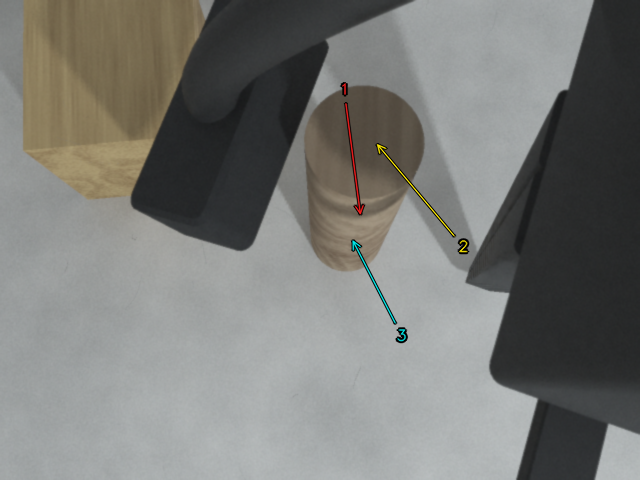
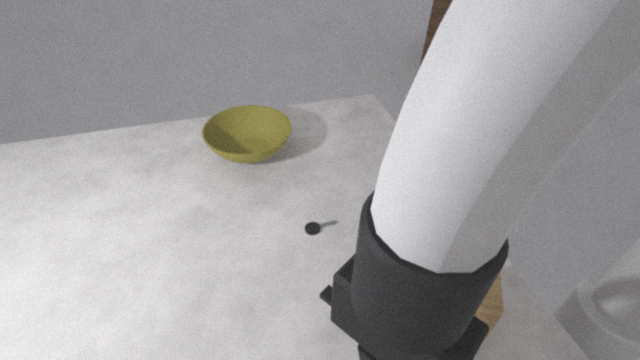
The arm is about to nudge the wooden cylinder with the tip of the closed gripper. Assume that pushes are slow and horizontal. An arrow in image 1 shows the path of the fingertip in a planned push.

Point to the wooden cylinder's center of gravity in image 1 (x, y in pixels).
(353, 200)

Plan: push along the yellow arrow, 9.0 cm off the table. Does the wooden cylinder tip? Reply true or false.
true
